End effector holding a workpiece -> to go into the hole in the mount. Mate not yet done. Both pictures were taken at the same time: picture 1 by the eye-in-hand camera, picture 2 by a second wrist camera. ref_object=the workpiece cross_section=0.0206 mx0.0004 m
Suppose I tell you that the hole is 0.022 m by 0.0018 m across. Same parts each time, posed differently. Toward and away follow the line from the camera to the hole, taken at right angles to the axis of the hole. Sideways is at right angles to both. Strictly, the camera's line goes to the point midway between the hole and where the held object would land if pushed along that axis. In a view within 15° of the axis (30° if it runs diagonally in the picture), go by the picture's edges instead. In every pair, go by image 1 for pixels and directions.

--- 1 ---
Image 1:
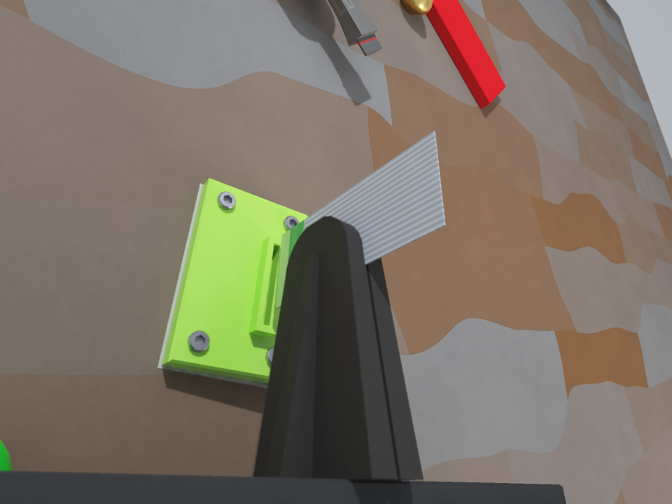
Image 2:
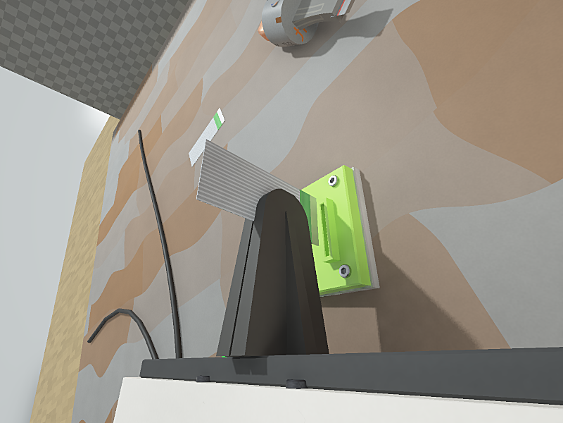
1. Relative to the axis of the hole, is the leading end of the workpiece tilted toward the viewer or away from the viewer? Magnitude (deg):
6.6° toward
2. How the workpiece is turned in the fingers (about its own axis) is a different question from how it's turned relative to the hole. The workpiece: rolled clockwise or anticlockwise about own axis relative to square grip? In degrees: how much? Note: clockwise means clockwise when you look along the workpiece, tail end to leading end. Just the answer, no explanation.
1.0° clockwise
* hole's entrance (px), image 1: (272, 283)
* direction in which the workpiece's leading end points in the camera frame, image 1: [-0.63, 0.35, 0.69]
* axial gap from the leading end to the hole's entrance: 3.5 mm

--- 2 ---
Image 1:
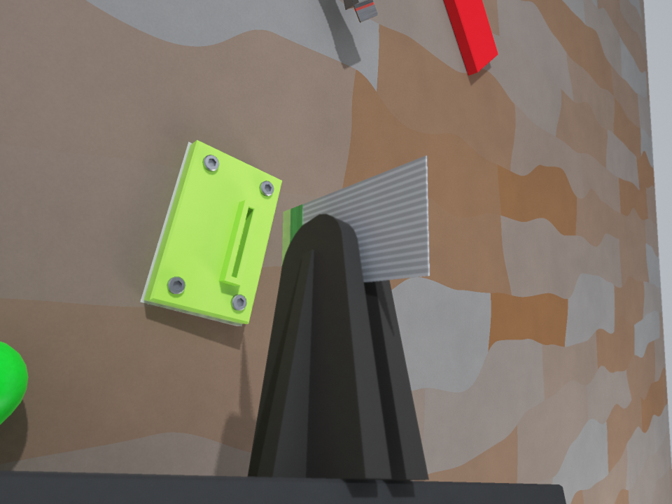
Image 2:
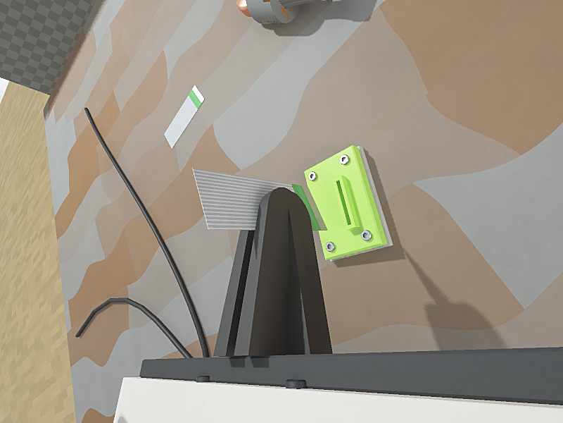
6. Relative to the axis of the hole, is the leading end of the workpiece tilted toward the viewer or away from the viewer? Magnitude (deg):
3.6° away
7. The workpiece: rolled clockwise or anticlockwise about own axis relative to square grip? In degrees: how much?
12.2° anticlockwise
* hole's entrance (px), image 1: (243, 242)
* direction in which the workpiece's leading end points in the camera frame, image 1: [-0.57, 0.12, 0.81]
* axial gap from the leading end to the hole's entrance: 23.6 mm

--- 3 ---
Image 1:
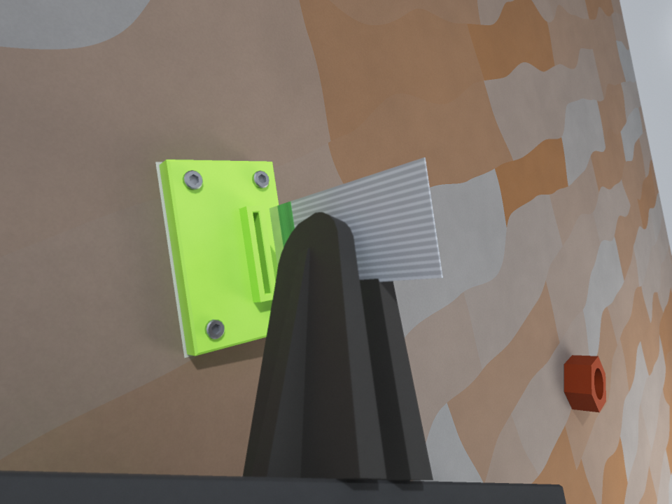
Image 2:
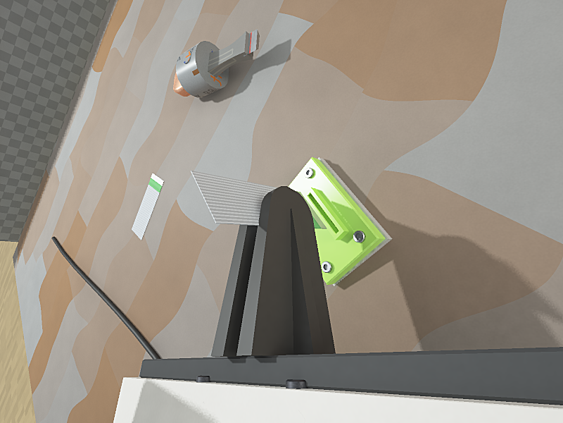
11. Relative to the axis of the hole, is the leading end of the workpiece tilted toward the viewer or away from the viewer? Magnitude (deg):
0.4° away
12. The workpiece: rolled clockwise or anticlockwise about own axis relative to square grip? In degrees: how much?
24.2° anticlockwise
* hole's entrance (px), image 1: (262, 252)
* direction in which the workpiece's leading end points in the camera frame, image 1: [-0.62, 0.09, 0.78]
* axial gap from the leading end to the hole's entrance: 6.5 mm
